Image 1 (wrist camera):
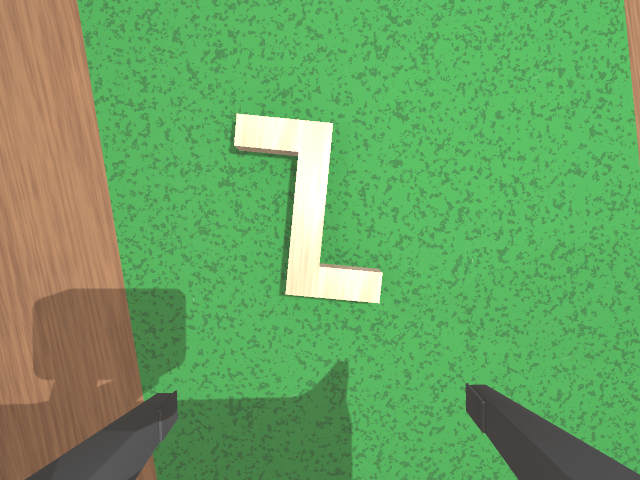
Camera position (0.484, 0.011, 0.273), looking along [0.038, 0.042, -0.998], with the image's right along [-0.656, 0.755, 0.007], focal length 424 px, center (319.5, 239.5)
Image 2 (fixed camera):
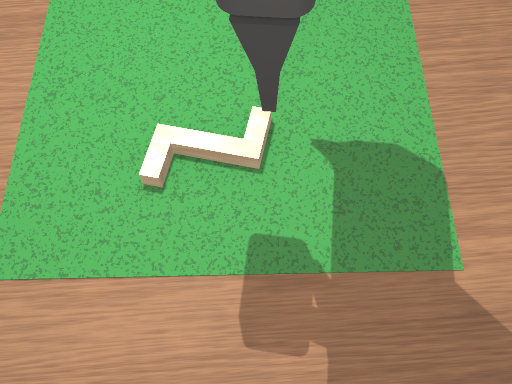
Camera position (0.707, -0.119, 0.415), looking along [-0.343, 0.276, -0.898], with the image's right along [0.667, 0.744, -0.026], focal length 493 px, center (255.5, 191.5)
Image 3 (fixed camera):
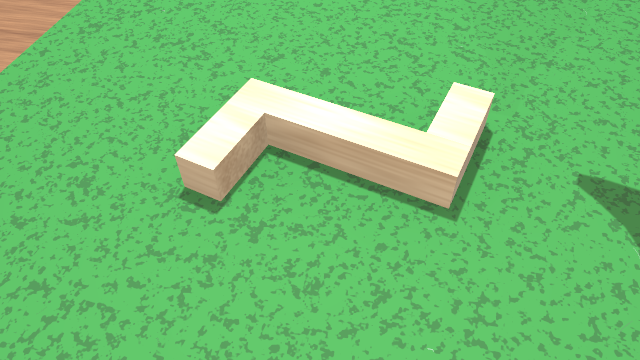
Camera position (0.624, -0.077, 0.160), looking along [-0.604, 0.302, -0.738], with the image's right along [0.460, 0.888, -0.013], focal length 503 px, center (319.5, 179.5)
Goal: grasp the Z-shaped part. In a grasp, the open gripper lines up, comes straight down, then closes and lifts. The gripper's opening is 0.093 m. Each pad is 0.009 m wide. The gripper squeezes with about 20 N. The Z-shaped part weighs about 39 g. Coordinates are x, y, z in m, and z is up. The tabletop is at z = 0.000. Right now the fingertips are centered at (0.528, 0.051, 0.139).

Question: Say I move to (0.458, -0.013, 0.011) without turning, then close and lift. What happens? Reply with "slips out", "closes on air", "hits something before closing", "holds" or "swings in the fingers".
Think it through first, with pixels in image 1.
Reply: Open fingertips: (240, 160) and (392, 157)
Their height above the table: 0.011 m
Way in: clear.
The fingers overlap it by 0.008 m from their tips.
Width at the pads: 0.019 m
Once gripped, the pads press on it about 5° from head-on.
Weight: about 39 g
Center of mass: (309, 209), 0.032 m horizontally from the middle of where it's gripped
The pads can hold that.
Answer: holds

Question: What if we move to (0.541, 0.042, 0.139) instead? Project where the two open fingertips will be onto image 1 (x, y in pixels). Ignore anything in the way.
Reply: (129, 418) and (417, 410)

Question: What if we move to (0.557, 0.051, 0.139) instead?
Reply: (119, 471) and (405, 463)

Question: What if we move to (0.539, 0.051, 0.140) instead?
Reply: (154, 431) and (444, 423)
